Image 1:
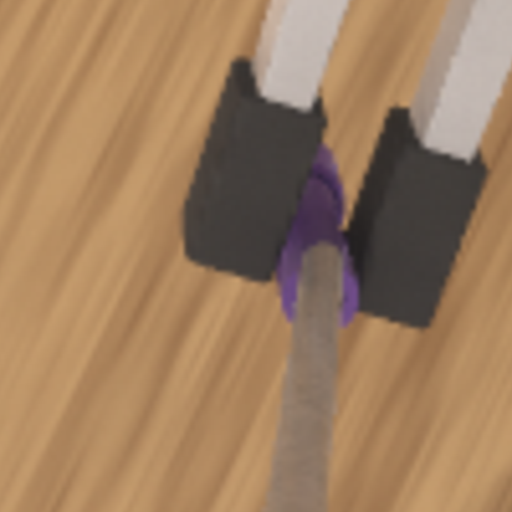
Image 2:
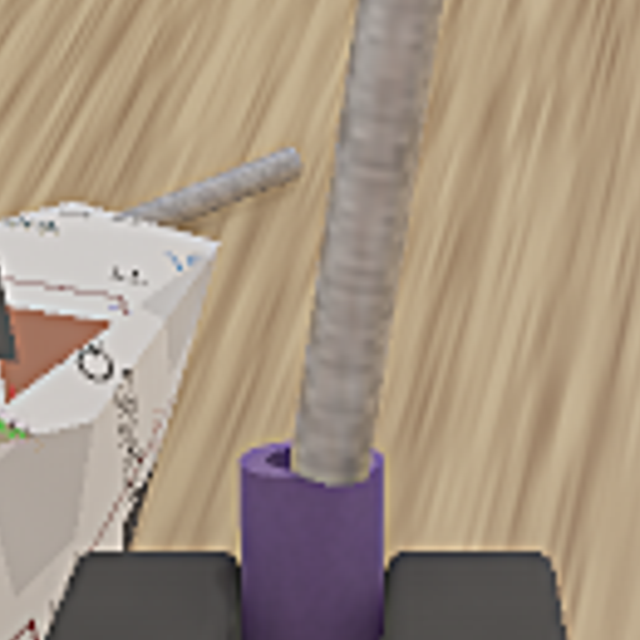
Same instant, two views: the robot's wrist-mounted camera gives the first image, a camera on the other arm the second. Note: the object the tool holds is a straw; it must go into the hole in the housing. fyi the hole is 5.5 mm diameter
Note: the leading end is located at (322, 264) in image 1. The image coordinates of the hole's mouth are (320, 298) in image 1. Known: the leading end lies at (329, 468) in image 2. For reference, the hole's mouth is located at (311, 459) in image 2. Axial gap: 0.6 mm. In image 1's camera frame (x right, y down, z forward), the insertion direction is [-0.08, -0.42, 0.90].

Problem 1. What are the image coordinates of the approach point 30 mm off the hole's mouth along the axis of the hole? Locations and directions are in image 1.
(345, 404)

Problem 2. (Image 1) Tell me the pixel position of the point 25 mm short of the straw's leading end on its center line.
(317, 311)

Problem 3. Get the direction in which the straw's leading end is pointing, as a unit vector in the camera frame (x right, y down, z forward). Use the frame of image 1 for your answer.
[0.02, -0.27, 0.96]

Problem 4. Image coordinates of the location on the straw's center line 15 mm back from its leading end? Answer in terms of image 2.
(366, 224)

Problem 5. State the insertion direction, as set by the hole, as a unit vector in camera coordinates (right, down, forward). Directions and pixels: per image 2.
[0.00, 0.97, 0.26]

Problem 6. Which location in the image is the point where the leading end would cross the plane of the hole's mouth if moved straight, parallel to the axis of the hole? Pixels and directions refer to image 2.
(329, 478)

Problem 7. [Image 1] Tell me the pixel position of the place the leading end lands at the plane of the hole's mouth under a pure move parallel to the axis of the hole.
(322, 262)

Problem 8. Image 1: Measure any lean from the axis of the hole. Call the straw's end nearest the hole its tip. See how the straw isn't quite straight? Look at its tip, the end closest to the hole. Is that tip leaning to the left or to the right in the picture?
Right

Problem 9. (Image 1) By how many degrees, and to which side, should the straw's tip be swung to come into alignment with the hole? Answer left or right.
4 degrees, left

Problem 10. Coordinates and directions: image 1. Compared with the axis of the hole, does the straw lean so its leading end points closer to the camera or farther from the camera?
farther

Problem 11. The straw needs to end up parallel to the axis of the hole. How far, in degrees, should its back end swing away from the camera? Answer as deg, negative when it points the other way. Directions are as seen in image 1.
10

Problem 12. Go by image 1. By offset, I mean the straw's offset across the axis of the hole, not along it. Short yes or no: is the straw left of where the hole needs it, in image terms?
No

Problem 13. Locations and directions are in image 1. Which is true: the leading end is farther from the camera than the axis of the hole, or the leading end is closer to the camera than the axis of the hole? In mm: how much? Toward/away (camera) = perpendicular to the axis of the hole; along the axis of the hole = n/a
4.1 mm closer

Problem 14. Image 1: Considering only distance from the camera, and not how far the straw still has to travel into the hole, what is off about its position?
It is too close to the camera
